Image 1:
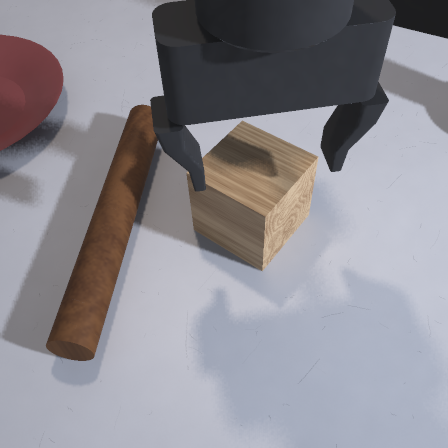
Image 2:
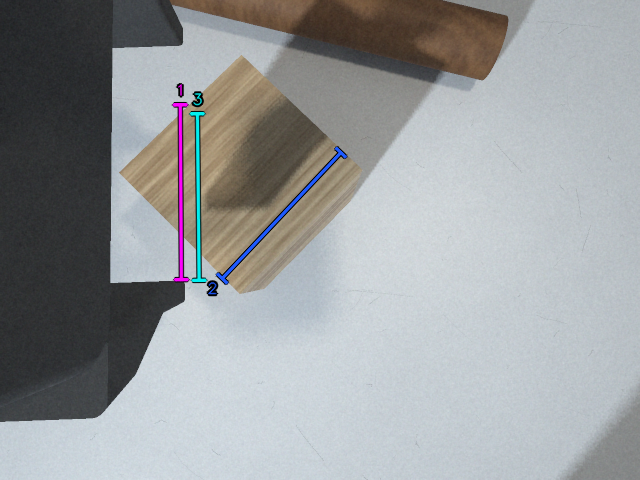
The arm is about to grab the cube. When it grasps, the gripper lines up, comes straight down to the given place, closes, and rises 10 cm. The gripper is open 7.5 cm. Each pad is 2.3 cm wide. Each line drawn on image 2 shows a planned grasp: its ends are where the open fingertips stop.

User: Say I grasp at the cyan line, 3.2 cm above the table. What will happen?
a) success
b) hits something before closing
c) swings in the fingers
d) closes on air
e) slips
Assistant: e
